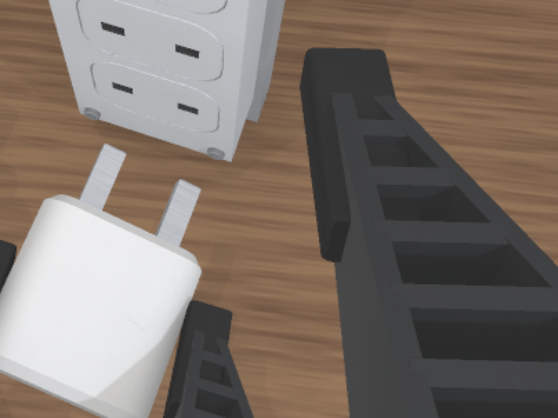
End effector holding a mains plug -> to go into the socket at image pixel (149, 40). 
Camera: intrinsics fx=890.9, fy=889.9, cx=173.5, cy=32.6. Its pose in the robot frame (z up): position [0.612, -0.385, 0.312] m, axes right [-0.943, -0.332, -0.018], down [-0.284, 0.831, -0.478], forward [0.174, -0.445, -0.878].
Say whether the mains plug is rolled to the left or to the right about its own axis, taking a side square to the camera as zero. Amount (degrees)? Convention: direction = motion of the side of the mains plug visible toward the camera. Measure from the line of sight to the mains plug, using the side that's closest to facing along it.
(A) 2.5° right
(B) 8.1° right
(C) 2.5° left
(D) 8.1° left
B
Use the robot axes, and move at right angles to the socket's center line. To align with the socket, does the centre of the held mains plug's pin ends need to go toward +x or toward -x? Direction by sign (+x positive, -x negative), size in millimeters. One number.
+12
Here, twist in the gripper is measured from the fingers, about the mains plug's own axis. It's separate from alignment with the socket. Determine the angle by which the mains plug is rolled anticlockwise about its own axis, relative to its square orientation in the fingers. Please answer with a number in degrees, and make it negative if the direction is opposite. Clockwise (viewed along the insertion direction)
-9.4
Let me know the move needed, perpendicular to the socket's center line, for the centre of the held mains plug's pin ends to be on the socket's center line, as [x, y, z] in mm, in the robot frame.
[12.2, 0.0, 6.6]
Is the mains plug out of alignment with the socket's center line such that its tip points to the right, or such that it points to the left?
Right
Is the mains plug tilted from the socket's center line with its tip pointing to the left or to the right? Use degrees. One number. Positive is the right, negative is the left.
+1.7
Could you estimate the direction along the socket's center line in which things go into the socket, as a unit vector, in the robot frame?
[0.00, -1.00, 0.00]
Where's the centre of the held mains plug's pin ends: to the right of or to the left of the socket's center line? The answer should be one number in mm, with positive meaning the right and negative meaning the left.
+13
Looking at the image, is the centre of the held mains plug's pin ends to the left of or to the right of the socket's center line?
Right
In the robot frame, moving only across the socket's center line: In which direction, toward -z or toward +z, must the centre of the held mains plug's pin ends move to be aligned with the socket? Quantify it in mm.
+z, 7 mm
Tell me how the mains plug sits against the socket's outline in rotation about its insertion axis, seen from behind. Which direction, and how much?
Clockwise, 17.9 degrees
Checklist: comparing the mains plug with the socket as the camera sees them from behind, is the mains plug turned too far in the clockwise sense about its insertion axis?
Yes
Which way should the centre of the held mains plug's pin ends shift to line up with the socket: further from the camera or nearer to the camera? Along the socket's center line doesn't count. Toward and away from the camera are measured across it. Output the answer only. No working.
Nearer
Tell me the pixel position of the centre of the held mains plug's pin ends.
x=152, y=167
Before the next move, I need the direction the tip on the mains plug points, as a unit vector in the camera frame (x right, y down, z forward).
[0.36, -0.82, 0.45]
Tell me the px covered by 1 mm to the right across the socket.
3.6
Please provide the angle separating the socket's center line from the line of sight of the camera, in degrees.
64.6°
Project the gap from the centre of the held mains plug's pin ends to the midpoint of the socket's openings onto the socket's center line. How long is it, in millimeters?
32 mm
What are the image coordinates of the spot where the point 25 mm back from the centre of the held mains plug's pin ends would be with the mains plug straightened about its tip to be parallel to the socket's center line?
x=118, y=255
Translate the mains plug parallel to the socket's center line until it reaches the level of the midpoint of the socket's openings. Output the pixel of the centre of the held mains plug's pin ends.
x=191, y=63
